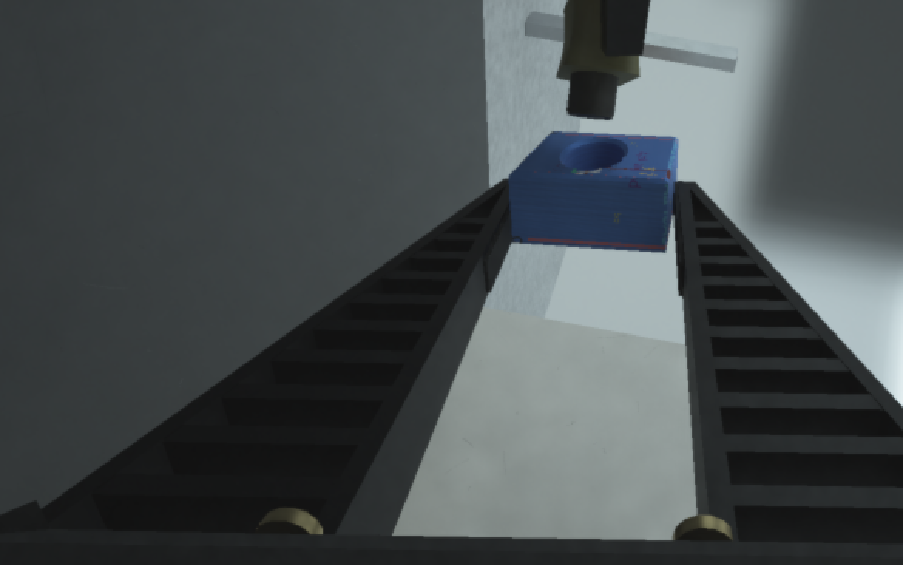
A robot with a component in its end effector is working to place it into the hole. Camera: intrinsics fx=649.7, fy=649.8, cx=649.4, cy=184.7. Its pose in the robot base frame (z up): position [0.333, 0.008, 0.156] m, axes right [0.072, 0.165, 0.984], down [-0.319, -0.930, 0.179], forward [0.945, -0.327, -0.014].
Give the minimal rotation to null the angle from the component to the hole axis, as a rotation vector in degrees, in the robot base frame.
[-5, 2, 16]
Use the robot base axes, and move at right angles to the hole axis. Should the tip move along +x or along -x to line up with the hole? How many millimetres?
7 mm +x
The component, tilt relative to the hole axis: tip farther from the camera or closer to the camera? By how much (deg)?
15° closer
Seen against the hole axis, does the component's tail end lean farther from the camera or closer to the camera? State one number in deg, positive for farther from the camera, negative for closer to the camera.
+15
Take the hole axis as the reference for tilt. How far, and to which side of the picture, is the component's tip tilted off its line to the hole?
7° to the left
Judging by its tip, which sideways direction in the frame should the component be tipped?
Right
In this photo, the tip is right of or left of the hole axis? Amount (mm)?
1 mm left
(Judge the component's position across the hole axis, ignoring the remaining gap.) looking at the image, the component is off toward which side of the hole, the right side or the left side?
the left side
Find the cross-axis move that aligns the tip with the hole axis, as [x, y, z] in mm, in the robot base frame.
[7.4, 0.0, 0.0]
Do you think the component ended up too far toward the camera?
Yes
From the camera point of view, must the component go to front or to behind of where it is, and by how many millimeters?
To behind, 7 mm
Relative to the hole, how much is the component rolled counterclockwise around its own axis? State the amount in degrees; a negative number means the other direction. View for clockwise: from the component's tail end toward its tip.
+16
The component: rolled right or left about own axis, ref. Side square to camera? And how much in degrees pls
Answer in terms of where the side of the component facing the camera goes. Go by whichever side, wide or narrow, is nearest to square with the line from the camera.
6° right
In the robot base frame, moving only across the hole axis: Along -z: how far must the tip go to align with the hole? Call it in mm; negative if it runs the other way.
0
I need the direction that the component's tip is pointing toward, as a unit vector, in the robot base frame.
[-0.28, -0.96, 0.05]
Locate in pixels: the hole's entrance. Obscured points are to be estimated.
(594, 152)
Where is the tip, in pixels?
(589, 116)
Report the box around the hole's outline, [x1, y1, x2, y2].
[564, 138, 624, 168]
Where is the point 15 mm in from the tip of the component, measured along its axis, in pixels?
(597, 49)
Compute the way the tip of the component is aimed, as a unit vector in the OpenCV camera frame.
[-0.12, 0.99, 0.05]
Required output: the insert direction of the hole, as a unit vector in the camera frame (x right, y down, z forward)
[-0.03, 0.95, 0.32]
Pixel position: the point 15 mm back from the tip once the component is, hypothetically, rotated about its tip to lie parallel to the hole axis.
(589, 48)
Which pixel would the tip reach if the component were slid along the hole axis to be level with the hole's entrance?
(589, 161)
